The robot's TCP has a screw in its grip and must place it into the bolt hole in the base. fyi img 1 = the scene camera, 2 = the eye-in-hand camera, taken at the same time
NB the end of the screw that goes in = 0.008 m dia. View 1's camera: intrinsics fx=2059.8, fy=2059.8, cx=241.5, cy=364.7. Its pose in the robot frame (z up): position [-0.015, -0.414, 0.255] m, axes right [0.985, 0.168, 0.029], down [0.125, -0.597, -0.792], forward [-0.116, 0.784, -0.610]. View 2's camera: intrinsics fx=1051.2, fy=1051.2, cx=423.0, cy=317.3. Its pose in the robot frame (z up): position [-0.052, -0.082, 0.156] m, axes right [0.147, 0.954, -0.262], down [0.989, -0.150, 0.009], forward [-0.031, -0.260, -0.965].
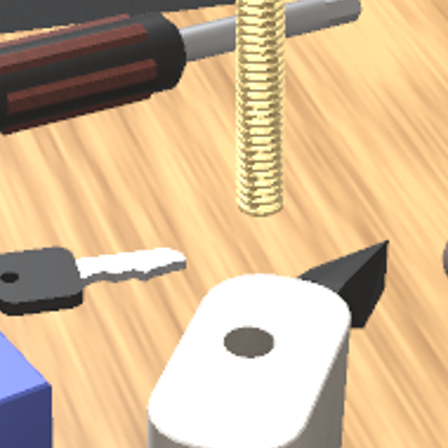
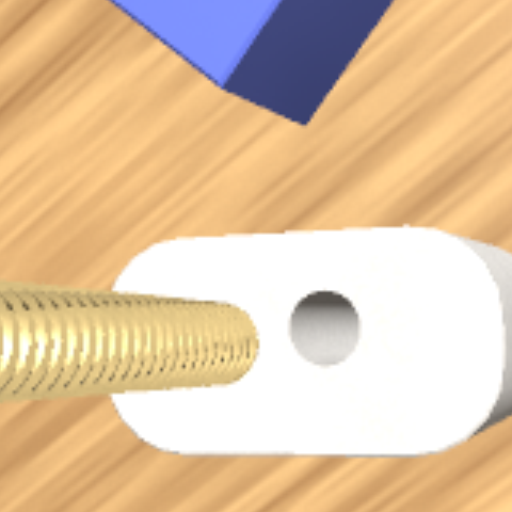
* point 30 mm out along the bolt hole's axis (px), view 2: (211, 334)
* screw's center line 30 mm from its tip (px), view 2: (22, 341)
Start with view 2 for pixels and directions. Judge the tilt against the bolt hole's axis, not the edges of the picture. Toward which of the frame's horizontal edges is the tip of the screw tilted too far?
Toward the bottom edge
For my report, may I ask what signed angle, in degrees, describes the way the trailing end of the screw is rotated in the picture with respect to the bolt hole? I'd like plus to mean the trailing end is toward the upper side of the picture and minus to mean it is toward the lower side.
+2.1°
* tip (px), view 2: (222, 343)
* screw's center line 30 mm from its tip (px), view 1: (260, 46)
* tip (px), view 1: (260, 205)
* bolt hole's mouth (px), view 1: (249, 342)
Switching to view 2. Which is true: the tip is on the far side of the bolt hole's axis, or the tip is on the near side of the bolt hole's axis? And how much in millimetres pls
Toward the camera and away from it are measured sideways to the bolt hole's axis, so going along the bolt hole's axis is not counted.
0 mm
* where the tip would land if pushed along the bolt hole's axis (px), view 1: (255, 341)
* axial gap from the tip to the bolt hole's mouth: 29 mm
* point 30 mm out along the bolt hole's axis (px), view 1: (254, 199)
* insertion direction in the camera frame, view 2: [0.26, -0.01, 0.97]
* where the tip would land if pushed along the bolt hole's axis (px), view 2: (328, 335)
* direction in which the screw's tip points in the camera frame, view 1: [0.01, 0.80, 0.60]
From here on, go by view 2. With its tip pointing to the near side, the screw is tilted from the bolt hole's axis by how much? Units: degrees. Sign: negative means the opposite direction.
-0.3
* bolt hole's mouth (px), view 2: (324, 328)
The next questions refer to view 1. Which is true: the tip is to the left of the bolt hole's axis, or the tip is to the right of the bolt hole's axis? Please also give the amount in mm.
right, 1 mm
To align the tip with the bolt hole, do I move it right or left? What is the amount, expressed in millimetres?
left, 1 mm
